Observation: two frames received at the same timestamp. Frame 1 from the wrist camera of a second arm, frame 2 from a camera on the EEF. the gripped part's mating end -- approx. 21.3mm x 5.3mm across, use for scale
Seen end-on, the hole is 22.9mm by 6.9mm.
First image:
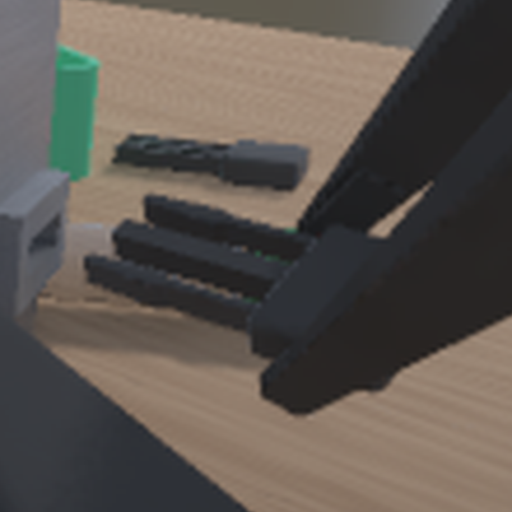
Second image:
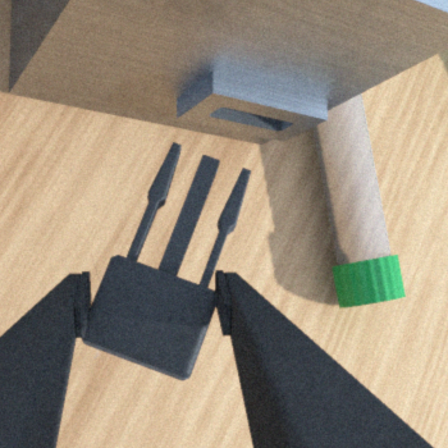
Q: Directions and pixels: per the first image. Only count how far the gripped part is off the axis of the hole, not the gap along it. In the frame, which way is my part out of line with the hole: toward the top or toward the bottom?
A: top
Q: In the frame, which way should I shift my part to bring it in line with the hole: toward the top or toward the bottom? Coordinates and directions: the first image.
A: bottom
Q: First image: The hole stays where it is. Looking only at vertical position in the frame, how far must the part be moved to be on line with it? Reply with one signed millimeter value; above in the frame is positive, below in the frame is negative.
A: -3 mm
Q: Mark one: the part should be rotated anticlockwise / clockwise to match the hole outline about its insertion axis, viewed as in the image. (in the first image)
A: clockwise
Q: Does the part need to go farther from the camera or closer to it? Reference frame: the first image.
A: Farther from the camera, by 19 mm.
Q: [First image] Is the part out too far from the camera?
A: No
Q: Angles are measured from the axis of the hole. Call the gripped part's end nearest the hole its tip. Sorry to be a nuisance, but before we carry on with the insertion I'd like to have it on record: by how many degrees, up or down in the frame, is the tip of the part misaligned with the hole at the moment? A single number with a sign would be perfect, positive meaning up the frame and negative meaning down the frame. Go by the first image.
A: +8°
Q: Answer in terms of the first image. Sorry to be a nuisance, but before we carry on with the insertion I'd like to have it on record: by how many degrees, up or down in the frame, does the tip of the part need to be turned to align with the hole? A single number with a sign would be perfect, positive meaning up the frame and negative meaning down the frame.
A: -8°
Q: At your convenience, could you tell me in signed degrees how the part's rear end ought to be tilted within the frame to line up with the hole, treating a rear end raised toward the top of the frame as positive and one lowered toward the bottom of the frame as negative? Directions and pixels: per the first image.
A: +8°
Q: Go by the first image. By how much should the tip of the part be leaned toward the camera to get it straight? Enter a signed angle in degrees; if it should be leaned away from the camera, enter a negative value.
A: 20°
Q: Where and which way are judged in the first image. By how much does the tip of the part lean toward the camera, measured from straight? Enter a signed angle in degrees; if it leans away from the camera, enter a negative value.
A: -20°
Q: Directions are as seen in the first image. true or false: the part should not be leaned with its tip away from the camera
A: true
